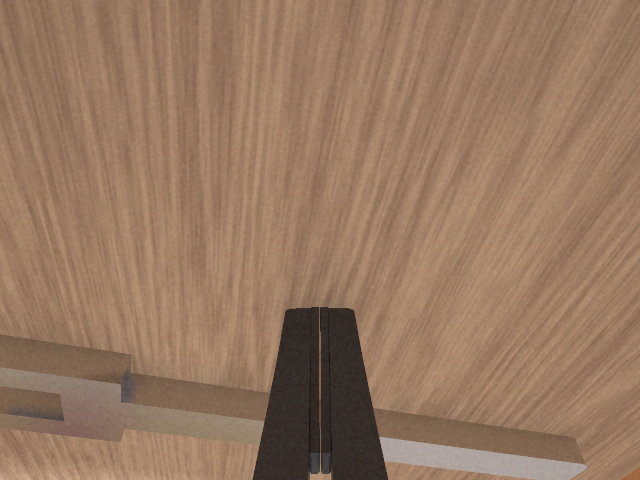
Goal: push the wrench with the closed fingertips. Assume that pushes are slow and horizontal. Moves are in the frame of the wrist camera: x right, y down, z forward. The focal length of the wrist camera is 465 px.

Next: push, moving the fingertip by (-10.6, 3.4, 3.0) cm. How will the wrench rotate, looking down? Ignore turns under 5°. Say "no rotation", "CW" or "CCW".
CCW

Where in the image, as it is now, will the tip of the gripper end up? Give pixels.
(9, 402)

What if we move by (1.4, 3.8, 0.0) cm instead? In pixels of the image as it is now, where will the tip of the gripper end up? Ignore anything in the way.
(370, 453)
